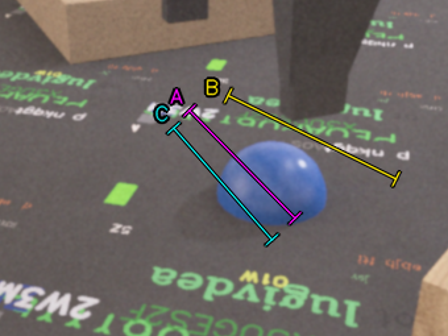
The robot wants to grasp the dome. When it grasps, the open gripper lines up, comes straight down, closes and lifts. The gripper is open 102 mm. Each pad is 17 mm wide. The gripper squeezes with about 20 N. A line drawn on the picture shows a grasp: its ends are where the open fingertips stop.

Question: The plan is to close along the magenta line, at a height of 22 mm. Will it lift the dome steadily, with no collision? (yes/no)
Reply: no
